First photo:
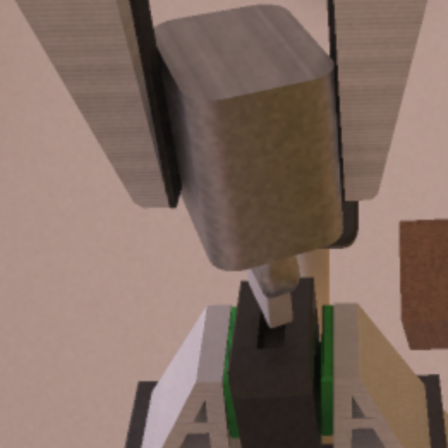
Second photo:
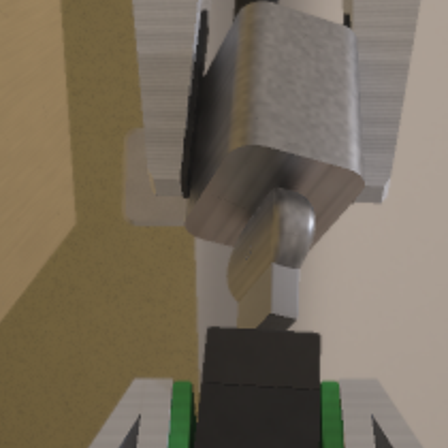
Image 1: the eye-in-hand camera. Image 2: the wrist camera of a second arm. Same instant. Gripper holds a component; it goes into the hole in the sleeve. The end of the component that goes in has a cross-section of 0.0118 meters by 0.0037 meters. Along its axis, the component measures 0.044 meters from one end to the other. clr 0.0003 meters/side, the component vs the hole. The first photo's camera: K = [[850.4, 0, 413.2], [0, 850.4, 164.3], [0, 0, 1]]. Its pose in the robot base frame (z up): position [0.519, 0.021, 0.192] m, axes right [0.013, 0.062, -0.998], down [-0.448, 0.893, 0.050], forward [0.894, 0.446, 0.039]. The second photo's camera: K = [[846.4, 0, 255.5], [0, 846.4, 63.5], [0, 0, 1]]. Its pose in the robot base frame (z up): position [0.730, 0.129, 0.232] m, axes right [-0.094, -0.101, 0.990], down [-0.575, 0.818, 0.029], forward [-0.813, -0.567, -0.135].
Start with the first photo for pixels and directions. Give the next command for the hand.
Roll the component 22° clockwise, as seen from its back end. Then guide it straight in.

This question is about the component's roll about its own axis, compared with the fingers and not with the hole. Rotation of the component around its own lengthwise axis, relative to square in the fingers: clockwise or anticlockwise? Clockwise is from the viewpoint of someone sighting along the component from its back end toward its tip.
Anticlockwise

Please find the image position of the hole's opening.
(272, 319)

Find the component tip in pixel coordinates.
(270, 301)

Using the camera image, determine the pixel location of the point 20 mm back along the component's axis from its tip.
(257, 198)

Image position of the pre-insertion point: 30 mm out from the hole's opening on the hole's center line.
(249, 163)

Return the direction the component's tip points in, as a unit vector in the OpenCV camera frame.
[-0.01, 0.83, 0.56]

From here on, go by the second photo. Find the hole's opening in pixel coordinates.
(263, 366)

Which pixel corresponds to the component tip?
(265, 335)

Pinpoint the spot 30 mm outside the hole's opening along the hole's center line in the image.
(276, 158)

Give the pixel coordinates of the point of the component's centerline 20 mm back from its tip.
(271, 195)

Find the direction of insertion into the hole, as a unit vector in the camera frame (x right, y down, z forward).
[-0.06, 0.74, -0.67]

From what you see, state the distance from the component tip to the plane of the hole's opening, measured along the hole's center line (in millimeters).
3.8

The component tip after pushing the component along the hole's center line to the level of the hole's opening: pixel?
(264, 366)

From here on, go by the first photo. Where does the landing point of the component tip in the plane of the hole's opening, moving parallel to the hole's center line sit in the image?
(272, 319)
